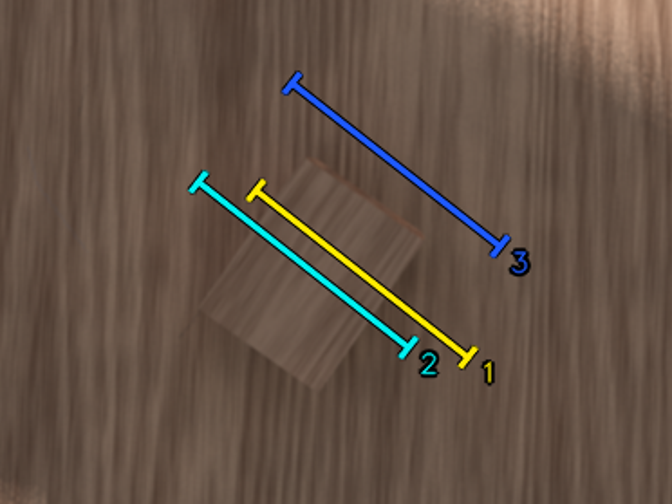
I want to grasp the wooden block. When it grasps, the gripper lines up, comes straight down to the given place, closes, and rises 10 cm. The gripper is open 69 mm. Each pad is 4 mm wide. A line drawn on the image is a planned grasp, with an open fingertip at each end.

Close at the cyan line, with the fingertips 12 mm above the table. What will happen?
It's held firmly, and lifts cleanly.
